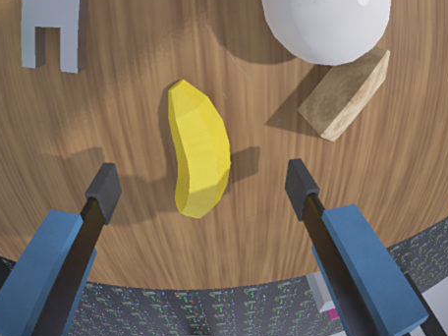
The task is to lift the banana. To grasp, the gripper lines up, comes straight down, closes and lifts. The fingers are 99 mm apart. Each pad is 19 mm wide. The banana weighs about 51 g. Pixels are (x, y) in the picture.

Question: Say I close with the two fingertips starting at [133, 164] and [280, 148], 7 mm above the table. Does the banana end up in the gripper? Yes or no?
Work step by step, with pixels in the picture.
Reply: Way in: clear.
The fingers overlap it by 21 mm from their tips.
Width at the pads: 34 mm
Once gripped, the pads press on it head-on.
Weight: about 51 g
Center of mass: [198, 163], 2 mm horizontally from the middle of where it's gripped
The pads can hold that.
Answer: Yes
